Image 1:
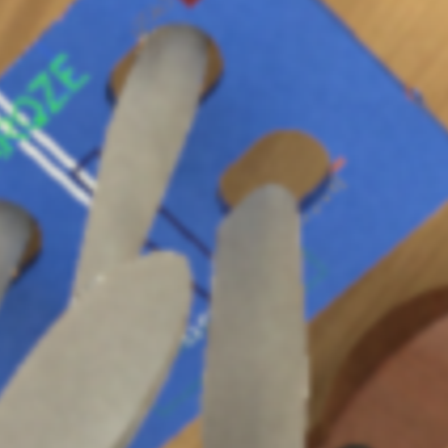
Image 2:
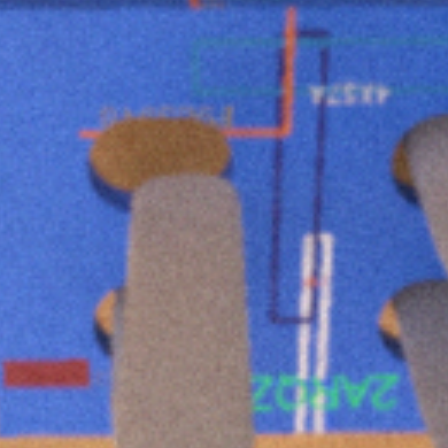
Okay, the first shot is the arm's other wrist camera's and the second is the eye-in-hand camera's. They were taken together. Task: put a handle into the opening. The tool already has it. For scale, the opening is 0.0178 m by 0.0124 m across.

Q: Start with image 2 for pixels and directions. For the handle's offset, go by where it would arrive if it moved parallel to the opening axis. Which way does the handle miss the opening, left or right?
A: right
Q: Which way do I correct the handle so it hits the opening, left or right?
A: left
